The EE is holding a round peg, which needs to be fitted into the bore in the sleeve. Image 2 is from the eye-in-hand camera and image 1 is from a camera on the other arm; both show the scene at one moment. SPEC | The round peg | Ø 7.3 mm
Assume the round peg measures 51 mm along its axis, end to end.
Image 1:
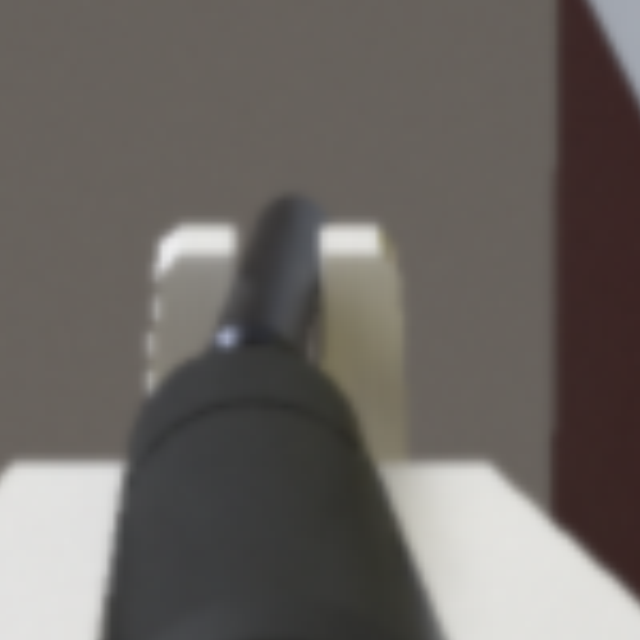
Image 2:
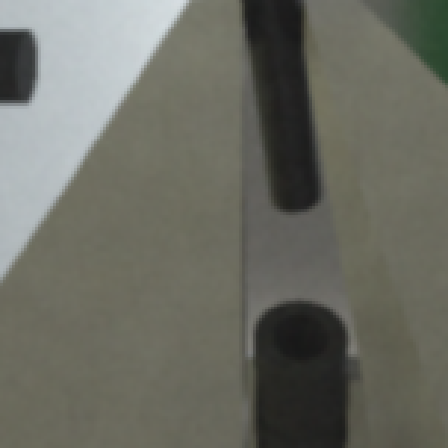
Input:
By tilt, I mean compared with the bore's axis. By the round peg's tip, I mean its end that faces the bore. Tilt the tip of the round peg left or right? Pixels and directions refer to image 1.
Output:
Right
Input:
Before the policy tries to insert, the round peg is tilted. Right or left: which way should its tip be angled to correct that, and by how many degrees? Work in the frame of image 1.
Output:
Right, 6.1 degrees
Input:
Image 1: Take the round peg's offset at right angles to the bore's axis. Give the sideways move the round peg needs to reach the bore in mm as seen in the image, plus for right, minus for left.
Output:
-1.0 mm
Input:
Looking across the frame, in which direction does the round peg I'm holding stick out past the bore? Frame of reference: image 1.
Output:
To the right.
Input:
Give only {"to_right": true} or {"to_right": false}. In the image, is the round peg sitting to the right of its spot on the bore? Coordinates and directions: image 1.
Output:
{"to_right": true}
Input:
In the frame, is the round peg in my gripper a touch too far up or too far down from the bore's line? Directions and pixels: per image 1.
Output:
down
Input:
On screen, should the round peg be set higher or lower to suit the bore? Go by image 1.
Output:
higher
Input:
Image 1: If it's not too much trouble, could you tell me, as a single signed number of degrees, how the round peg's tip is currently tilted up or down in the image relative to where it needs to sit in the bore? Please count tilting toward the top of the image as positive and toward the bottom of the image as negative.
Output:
-3.2°
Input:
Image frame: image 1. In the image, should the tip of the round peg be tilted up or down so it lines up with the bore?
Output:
up
